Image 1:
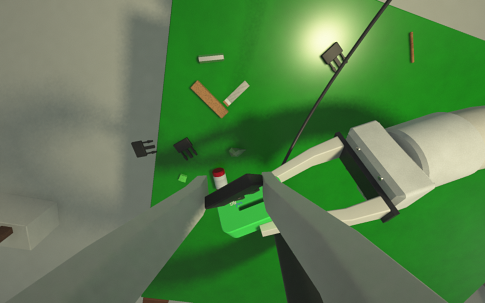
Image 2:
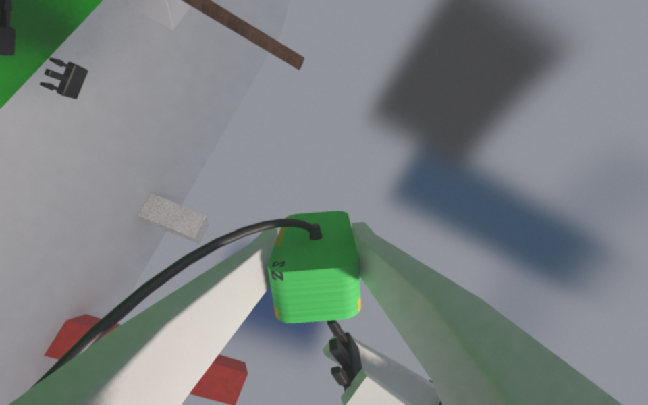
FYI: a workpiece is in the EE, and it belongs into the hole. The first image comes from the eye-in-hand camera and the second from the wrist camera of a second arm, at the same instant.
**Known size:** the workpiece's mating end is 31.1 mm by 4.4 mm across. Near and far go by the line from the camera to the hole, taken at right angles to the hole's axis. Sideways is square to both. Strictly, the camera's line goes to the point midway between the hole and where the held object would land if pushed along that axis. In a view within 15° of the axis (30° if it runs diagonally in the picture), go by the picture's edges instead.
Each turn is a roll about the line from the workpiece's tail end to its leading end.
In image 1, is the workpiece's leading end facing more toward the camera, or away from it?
Away
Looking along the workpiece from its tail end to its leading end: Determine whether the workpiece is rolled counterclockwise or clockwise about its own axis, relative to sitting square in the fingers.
Counterclockwise
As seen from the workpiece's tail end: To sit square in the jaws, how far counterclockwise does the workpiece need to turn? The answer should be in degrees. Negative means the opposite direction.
-22
